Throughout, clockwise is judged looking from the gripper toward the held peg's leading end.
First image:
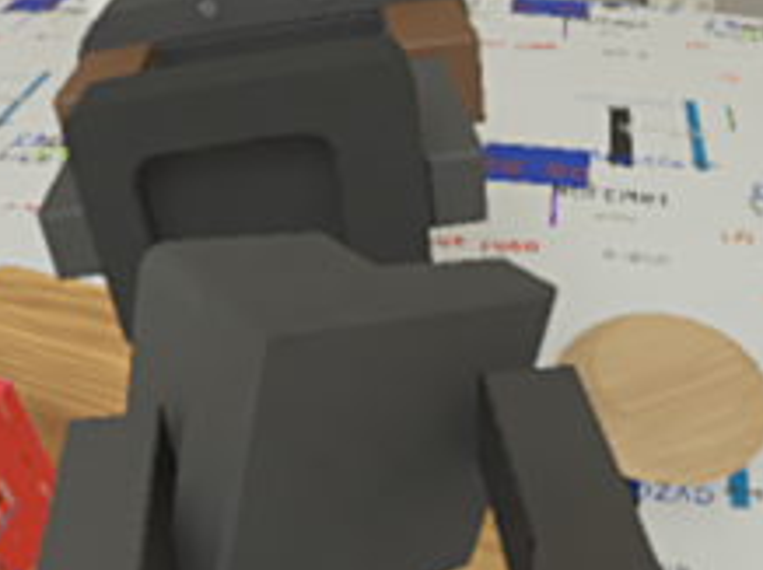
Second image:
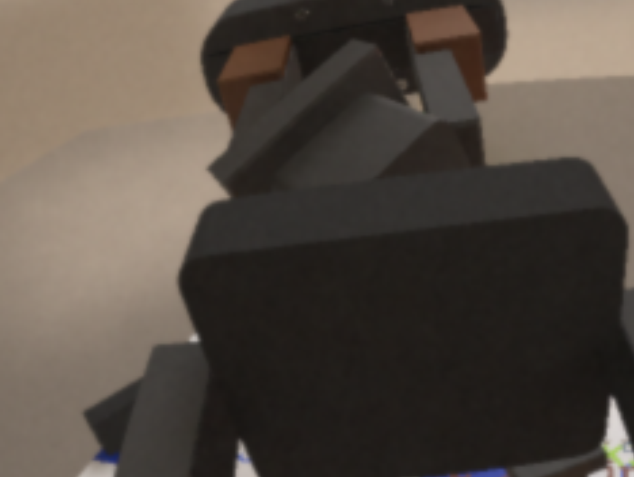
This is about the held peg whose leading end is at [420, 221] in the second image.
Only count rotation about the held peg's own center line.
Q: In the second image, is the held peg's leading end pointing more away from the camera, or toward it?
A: toward
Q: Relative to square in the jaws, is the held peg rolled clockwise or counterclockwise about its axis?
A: clockwise
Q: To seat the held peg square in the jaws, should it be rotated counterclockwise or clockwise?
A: counterclockwise
